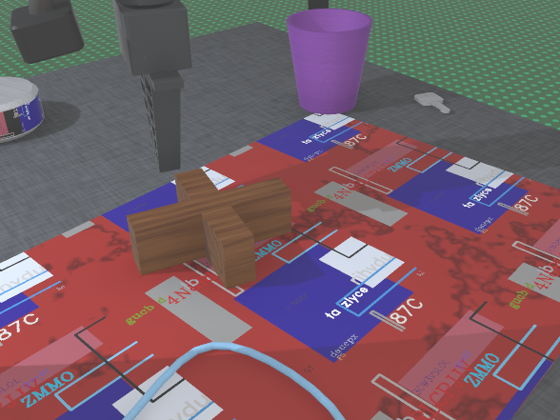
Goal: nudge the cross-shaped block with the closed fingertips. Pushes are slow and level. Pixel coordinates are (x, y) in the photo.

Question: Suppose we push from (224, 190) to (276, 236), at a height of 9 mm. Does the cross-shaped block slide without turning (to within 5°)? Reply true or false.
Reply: false
